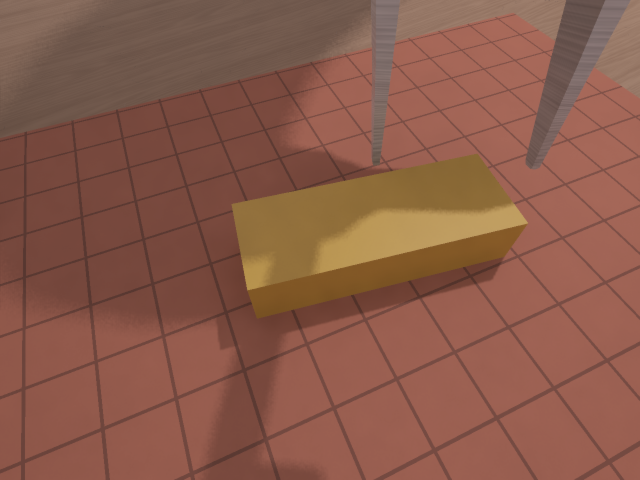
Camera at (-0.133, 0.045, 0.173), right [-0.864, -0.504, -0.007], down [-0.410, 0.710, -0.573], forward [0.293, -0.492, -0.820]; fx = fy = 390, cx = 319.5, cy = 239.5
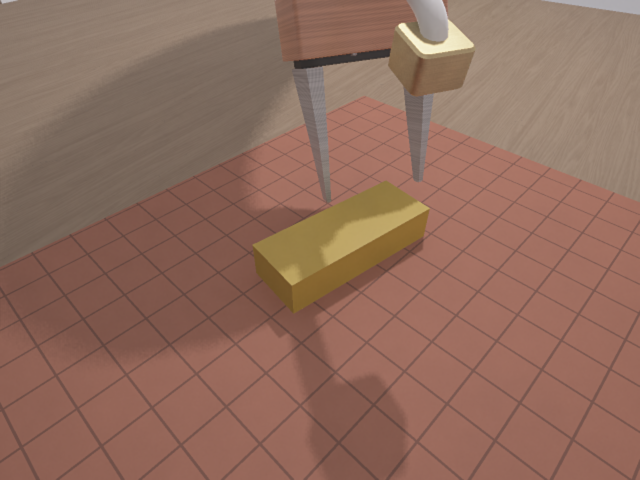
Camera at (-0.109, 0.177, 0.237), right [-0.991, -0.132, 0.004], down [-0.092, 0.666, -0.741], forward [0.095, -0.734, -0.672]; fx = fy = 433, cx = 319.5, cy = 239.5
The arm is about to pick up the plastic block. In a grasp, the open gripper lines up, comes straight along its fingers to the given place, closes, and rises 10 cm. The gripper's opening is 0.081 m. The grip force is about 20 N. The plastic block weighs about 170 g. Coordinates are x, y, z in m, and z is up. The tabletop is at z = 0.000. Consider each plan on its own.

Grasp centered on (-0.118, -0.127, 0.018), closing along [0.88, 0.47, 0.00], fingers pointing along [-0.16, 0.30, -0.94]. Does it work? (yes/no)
no

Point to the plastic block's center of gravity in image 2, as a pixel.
(344, 240)

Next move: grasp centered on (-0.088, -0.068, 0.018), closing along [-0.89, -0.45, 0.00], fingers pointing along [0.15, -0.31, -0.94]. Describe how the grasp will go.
A finger hits the plastic block on the way in.

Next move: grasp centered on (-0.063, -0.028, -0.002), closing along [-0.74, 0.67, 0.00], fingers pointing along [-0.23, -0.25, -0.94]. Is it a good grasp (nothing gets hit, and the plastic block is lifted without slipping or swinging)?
No

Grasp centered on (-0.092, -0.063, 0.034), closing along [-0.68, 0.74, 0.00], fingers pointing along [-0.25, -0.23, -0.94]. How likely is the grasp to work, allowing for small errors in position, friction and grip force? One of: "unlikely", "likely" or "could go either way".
unlikely

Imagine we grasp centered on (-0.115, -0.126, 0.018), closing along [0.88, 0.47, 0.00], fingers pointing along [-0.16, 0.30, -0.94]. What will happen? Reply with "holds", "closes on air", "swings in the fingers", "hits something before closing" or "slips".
slips

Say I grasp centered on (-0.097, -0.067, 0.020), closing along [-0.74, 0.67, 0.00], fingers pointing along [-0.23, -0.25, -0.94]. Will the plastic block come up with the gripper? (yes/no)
yes
